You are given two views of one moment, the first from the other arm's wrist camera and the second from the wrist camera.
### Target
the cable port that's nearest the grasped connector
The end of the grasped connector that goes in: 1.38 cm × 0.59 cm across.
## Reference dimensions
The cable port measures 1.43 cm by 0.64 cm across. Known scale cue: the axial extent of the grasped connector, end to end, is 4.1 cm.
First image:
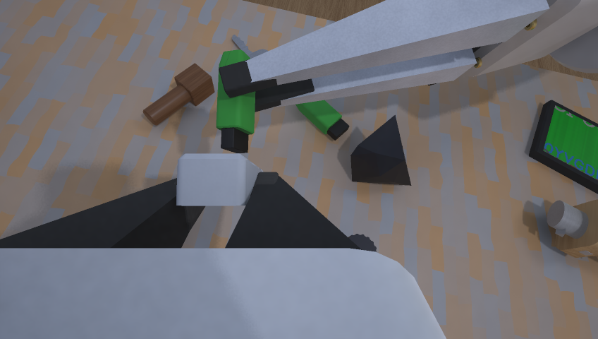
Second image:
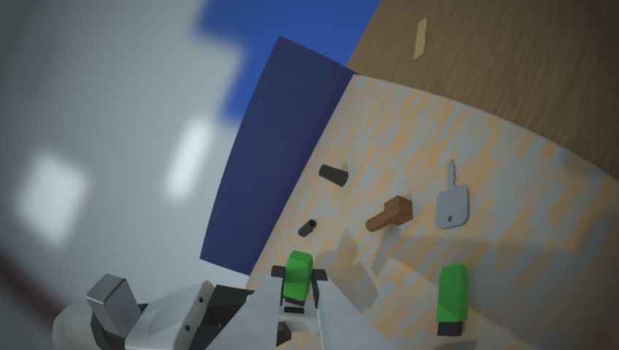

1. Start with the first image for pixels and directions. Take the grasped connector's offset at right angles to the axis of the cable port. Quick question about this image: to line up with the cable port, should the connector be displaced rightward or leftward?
It should be displaced rightward.

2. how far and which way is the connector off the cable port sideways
2.6 mm left
